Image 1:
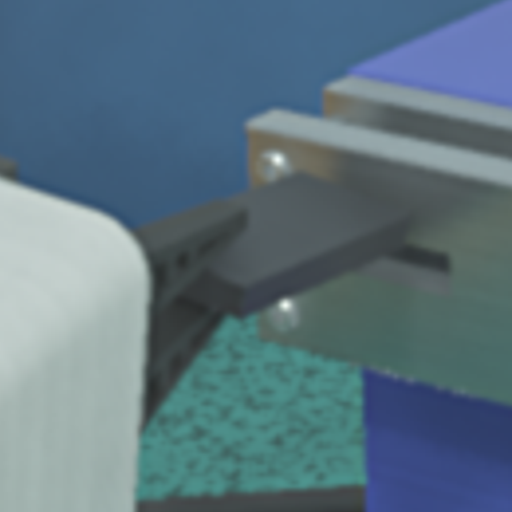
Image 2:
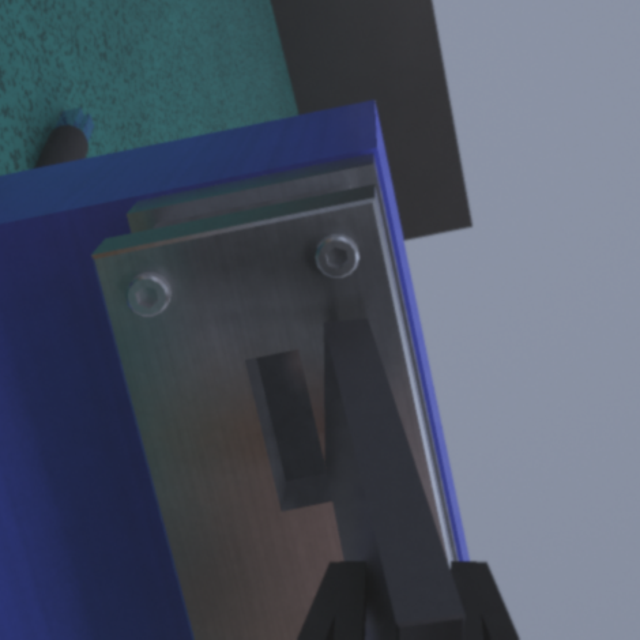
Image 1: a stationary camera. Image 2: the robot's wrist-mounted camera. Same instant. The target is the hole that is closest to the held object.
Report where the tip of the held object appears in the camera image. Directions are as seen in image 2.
[345, 391]
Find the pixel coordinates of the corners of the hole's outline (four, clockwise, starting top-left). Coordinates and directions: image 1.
[336, 226], [449, 253], [451, 297], [338, 269]
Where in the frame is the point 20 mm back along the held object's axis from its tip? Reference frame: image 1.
[279, 238]
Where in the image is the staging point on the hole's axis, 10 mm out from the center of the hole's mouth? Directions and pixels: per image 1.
[348, 284]
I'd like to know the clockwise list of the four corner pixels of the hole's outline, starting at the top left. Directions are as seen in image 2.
[244, 360], [298, 349], [333, 501], [281, 511]
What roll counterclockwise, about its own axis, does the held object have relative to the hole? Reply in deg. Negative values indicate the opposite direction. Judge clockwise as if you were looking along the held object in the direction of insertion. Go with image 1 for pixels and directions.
-11
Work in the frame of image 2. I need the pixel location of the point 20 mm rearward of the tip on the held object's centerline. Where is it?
[374, 505]
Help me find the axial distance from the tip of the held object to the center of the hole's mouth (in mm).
2.5
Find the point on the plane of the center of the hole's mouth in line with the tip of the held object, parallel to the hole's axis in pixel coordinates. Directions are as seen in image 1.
[364, 202]
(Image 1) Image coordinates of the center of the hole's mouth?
[393, 261]
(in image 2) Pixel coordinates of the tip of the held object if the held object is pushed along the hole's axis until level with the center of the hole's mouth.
[346, 381]
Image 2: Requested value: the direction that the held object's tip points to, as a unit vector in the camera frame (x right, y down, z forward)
[-0.19, -0.29, 0.94]
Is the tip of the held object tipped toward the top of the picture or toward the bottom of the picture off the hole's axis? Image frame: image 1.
Down
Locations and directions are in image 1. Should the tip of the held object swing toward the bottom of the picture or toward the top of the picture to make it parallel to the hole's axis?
Up
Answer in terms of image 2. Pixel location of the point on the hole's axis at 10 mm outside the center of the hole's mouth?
[282, 476]
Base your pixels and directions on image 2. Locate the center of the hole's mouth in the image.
[289, 431]
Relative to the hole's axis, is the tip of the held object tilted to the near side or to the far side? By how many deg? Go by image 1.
11° to the far side
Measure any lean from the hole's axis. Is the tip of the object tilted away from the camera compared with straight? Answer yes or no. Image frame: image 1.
yes
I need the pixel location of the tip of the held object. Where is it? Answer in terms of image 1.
[353, 208]
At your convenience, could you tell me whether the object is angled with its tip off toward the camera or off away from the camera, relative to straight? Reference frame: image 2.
Toward
